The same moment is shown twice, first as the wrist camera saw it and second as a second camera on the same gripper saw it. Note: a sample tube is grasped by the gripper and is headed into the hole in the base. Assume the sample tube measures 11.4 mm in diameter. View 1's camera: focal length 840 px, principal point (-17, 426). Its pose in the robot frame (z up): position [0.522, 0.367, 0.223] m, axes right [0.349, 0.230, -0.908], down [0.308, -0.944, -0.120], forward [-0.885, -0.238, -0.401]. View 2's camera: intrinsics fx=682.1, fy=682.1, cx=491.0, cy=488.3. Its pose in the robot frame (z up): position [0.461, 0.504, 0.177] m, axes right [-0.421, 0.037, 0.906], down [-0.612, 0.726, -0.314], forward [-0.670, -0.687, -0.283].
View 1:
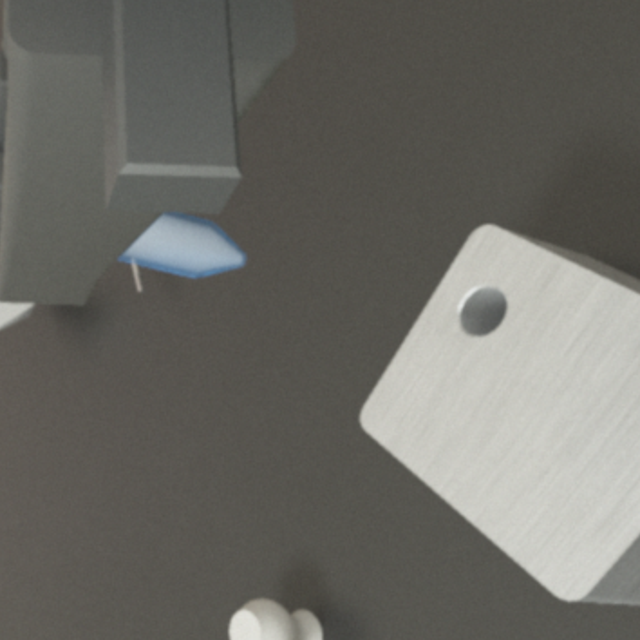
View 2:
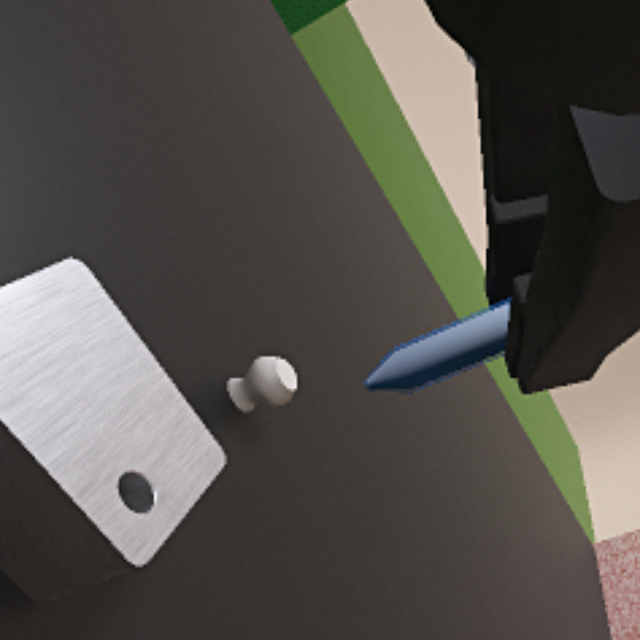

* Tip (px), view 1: (241, 259)
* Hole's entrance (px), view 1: (481, 311)
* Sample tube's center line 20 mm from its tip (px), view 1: (161, 239)
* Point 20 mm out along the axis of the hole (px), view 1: (423, 295)
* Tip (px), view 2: (366, 385)
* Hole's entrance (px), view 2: (137, 492)
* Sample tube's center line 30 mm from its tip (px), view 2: (477, 339)
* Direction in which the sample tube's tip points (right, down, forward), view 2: [-0.91, 0.31, 0.28]
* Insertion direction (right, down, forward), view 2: [-0.91, 0.31, 0.28]
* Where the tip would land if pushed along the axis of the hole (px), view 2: (135, 482)
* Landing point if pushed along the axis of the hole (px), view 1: (484, 321)
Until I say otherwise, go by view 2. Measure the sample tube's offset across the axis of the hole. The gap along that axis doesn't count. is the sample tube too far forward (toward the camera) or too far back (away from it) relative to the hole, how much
too far back, 1 mm
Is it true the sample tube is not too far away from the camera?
No
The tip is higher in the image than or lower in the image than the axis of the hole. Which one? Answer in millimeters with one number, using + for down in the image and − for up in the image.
-3
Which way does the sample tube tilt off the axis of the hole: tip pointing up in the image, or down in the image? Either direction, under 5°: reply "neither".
neither
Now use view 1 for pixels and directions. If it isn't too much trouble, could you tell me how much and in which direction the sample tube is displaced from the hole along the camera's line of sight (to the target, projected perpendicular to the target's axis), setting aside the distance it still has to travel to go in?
2 mm toward the camera
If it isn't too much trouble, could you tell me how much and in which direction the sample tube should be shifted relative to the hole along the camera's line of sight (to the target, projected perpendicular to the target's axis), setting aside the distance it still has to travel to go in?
2 mm away from the camera
